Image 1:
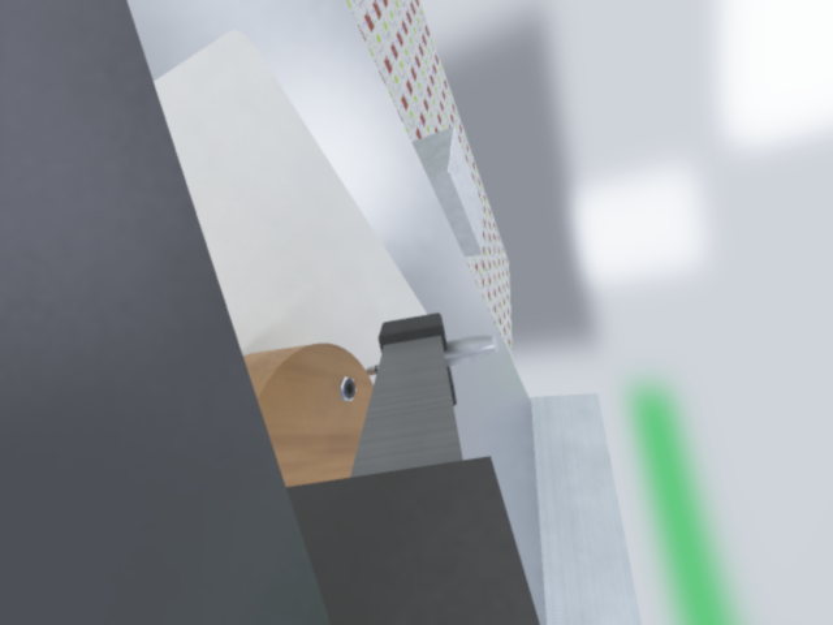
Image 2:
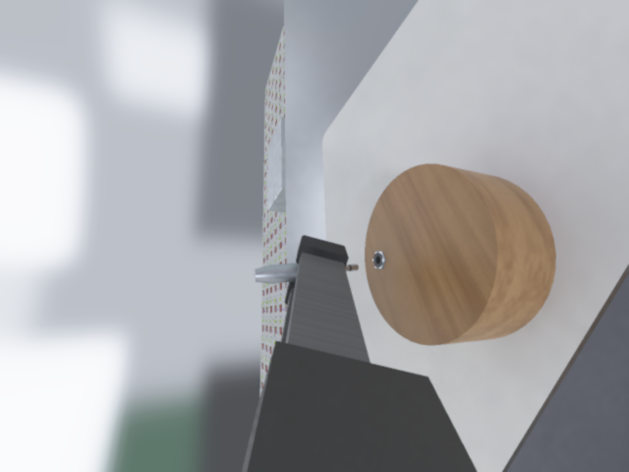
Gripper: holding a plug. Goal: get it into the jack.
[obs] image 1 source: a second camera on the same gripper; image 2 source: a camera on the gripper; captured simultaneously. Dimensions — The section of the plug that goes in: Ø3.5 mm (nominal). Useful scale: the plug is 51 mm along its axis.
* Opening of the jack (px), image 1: (349, 388)
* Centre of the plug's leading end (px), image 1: (368, 371)
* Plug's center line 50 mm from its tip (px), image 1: (493, 343)
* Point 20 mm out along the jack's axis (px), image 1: (394, 385)
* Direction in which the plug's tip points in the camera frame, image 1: [-0.88, 0.26, 0.41]
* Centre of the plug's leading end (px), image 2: (357, 267)
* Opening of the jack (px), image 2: (378, 260)
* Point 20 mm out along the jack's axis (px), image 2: (342, 258)
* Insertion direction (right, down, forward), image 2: [0.93, 0.07, 0.37]
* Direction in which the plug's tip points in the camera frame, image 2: [0.94, -0.03, 0.33]
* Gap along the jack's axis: 9.2 mm
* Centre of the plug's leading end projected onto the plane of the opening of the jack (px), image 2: (373, 267)
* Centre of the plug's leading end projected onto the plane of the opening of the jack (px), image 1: (348, 373)
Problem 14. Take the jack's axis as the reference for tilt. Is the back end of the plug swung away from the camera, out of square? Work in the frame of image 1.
No
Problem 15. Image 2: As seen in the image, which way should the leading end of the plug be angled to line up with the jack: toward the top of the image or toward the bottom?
bottom
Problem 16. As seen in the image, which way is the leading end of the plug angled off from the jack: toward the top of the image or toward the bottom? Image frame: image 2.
top
